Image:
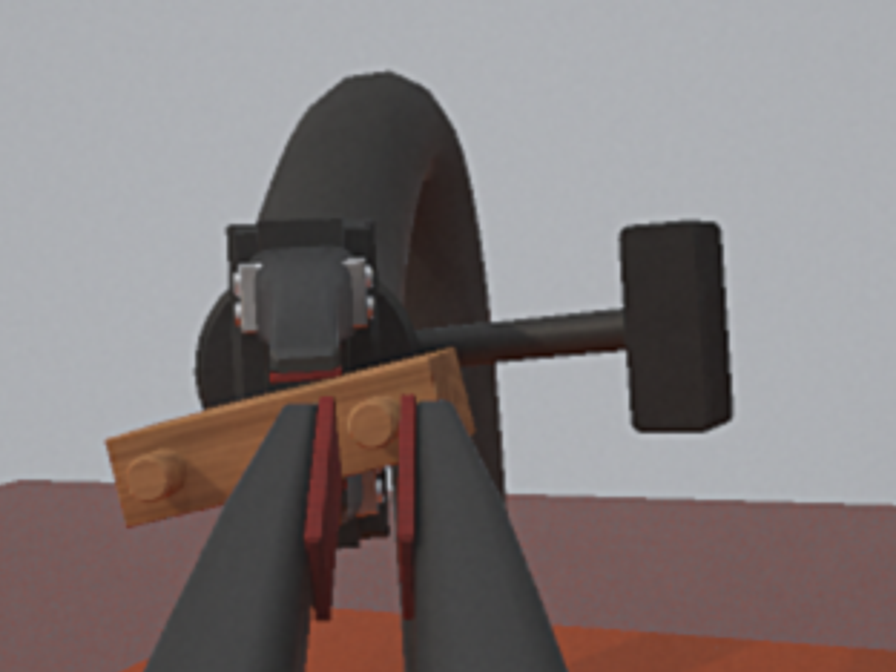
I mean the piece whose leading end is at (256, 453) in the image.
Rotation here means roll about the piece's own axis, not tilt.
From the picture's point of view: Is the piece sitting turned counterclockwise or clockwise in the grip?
counterclockwise

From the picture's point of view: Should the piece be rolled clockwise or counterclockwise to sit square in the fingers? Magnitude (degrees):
clockwise, 12 degrees

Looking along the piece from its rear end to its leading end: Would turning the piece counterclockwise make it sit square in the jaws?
yes
